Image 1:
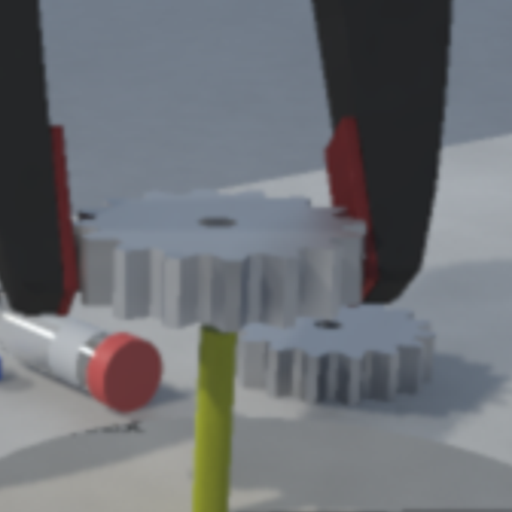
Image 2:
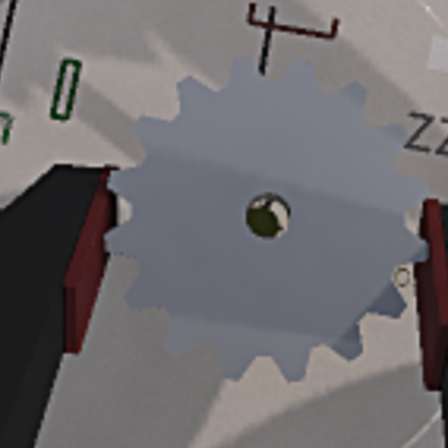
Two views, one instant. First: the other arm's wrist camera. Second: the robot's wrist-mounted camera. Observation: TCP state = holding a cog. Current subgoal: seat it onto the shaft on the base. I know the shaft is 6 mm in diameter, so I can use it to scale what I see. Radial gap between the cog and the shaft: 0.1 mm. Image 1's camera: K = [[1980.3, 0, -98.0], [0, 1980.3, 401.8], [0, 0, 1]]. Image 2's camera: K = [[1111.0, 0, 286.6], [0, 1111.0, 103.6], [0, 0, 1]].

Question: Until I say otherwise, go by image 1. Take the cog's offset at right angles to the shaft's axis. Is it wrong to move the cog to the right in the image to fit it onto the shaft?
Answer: No

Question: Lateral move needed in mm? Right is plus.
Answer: 0.9 mm
